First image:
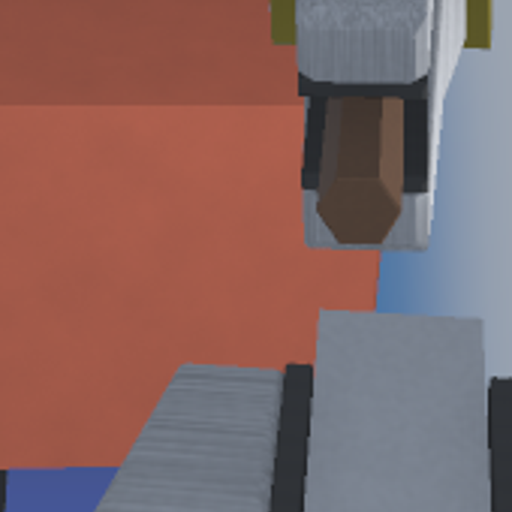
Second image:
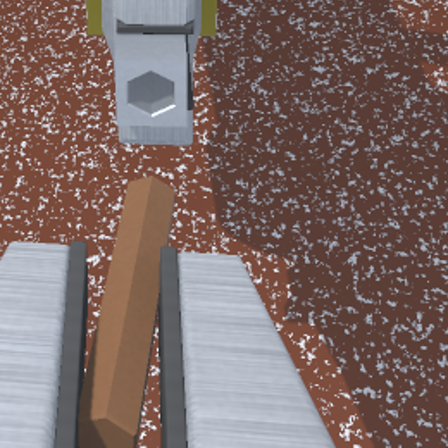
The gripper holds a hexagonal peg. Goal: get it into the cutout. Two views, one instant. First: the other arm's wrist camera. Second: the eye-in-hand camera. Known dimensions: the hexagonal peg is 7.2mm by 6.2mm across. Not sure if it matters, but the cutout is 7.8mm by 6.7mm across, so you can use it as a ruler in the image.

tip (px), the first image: [359, 212]
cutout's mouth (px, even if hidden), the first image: [399, 370]
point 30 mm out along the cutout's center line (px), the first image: [403, 115]
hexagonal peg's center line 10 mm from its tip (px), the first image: [362, 150]
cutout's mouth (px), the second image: [151, 94]
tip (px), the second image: [151, 195]
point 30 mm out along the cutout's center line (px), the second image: [155, 249]
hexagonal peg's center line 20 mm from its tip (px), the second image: [128, 318]
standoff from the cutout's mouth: 17.2 mm
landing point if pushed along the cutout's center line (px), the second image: [149, 113]
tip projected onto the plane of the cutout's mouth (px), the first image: [350, 370]

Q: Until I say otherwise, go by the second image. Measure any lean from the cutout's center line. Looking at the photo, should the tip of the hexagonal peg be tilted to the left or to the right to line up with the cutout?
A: To the left.

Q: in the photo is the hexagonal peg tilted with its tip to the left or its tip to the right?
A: right

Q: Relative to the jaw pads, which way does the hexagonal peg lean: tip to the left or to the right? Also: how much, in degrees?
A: 8.5° right

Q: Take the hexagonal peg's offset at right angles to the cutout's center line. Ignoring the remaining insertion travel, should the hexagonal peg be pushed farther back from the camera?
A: No.

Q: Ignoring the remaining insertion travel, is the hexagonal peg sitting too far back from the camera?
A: Yes.

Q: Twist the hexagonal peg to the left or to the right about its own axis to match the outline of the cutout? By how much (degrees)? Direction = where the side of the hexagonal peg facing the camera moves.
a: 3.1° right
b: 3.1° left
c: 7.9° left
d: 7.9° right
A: b

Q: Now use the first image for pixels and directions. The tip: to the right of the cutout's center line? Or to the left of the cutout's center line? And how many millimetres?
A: 3.5 mm left

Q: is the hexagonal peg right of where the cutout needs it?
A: no
